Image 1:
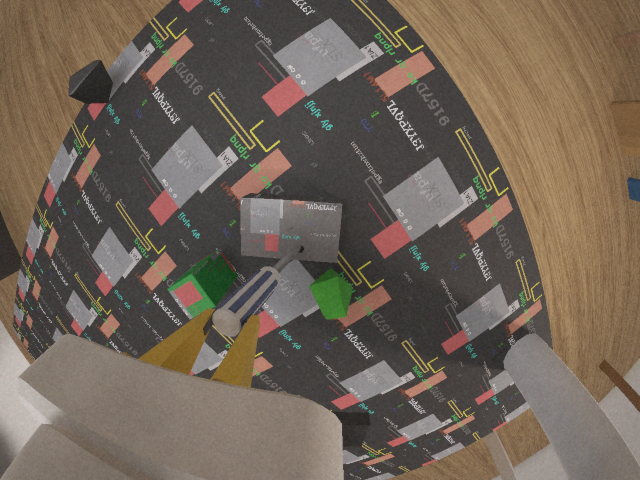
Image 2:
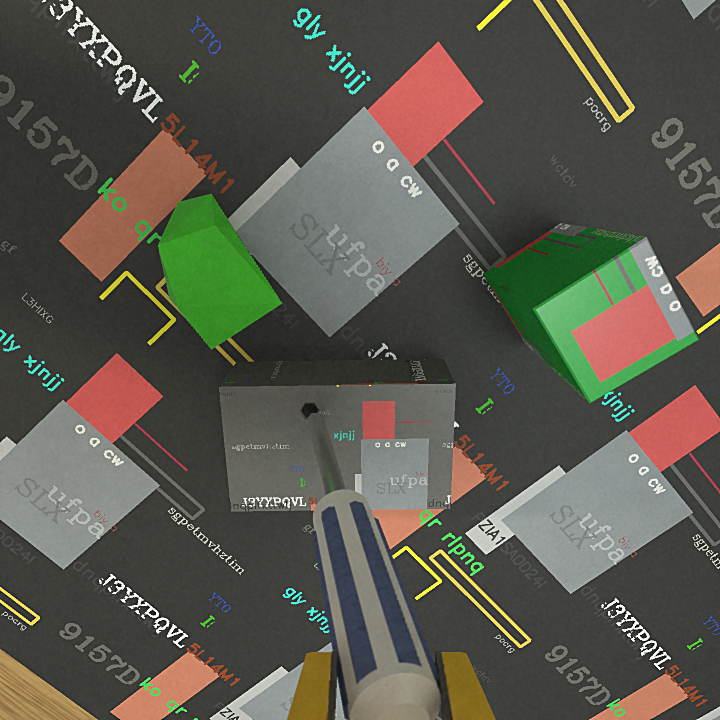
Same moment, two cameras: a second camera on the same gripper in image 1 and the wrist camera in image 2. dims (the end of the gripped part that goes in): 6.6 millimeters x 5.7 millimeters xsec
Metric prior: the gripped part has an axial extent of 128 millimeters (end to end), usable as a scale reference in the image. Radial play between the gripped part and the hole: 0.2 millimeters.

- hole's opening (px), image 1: [300, 249]
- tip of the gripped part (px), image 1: [297, 247]
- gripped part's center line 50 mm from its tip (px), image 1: [277, 268]
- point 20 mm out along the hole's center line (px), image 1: [297, 257]
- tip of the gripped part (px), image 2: [315, 419]
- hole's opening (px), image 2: [309, 411]
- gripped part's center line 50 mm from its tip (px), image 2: [333, 484]
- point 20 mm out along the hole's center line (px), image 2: [304, 433]
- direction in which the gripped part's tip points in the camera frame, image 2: [-0.19, -0.29, 0.94]
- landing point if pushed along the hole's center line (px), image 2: [315, 417]
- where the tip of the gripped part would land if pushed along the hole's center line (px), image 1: [298, 246]
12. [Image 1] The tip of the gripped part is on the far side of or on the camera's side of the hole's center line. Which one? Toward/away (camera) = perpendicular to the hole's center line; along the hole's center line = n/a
camera's side
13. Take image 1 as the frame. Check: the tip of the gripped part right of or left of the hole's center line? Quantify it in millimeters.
left, 2.8 mm
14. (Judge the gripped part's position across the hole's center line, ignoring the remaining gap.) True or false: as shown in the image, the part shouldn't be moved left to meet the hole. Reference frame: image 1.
True
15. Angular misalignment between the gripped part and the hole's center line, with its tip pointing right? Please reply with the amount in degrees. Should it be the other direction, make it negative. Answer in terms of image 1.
10
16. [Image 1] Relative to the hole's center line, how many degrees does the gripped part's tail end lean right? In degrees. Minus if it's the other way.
-10
